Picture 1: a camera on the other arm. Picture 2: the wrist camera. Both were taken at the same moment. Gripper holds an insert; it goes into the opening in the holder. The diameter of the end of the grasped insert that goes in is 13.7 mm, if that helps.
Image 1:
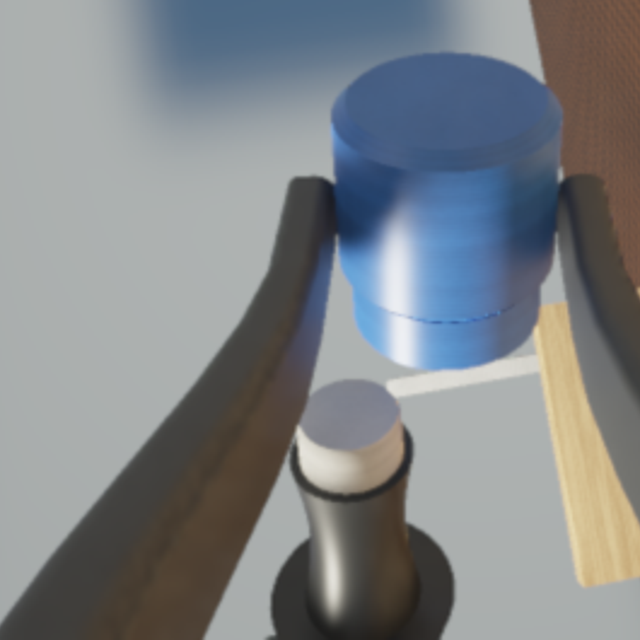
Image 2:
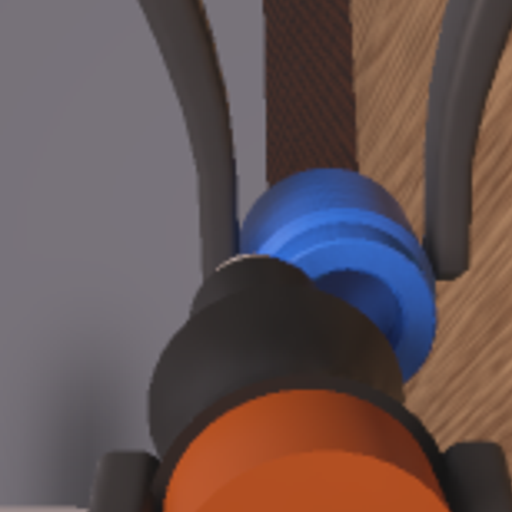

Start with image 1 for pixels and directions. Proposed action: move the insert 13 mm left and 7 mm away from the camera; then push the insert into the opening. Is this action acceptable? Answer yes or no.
No. That move goes the wrong way. Tilt the insert's tail end 2° away from the camera, pivoting on its leading end. Shift the insert 13 mm right and 7 mm away from the camera. Then guide it straight in.
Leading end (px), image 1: (348, 413)
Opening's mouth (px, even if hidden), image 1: (447, 306)
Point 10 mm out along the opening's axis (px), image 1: (447, 363)
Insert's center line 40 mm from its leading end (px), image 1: (366, 623)
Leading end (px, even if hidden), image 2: (254, 303)
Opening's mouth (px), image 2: (347, 326)
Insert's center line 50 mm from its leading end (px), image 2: (293, 477)
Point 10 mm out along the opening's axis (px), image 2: (356, 355)
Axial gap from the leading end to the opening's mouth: 11 mm
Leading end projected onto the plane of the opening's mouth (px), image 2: (250, 274)
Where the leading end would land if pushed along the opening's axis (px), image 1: (345, 350)
